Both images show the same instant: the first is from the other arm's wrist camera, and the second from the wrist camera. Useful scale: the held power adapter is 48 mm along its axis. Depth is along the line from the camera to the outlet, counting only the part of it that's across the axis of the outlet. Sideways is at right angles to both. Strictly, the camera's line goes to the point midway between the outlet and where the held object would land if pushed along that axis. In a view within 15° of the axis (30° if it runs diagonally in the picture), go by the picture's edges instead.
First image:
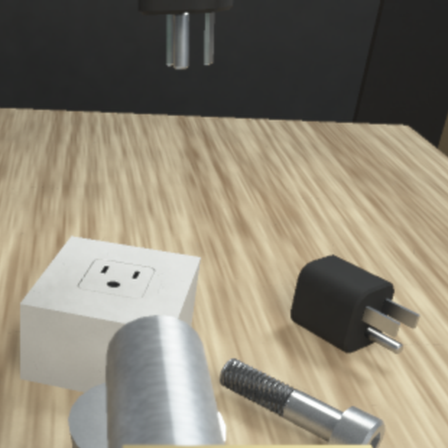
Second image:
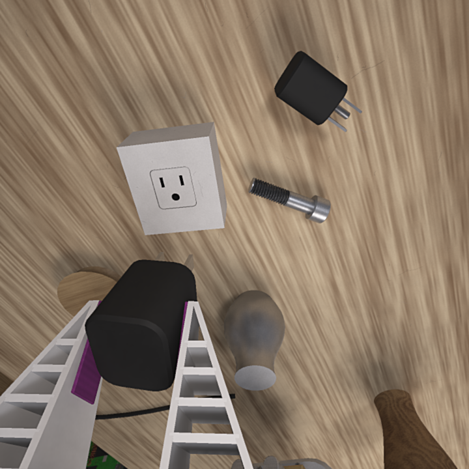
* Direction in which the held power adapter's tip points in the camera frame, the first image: [0.04, 0.91, 0.42]
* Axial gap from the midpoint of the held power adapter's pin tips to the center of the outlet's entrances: 82 mm
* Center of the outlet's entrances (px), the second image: (173, 188)
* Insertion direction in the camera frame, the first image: [-0.05, 0.85, 0.53]

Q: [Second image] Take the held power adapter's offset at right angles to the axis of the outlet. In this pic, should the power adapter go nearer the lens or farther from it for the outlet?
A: Farther
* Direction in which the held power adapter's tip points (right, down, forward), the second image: [0.17, -0.47, 0.87]

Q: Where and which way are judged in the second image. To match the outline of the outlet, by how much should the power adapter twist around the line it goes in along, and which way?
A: Anticlockwise, 6°.

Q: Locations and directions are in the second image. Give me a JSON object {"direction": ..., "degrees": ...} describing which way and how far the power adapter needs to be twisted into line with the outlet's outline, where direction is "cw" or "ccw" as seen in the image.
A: {"direction": "ccw", "degrees": 6}
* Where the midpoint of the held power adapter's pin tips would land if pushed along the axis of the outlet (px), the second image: (201, 188)
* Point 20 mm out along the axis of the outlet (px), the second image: (167, 203)
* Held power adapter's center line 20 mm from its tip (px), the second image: (161, 298)
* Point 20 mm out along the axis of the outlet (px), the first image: (120, 230)
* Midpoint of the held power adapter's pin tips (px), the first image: (185, 66)
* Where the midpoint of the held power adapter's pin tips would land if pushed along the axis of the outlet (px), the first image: (161, 287)
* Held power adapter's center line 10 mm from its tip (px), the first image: (186, 33)

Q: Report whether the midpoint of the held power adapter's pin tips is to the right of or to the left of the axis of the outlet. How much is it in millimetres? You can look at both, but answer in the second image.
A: 16 mm right

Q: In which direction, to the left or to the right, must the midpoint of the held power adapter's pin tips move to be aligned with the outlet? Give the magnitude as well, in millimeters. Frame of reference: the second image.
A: 16 mm left

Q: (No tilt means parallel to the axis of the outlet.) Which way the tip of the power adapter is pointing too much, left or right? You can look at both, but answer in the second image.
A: It points too much to the right.

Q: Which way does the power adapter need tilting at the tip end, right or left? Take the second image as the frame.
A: Left
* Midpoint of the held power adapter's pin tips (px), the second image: (178, 269)
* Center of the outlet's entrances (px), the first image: (117, 277)
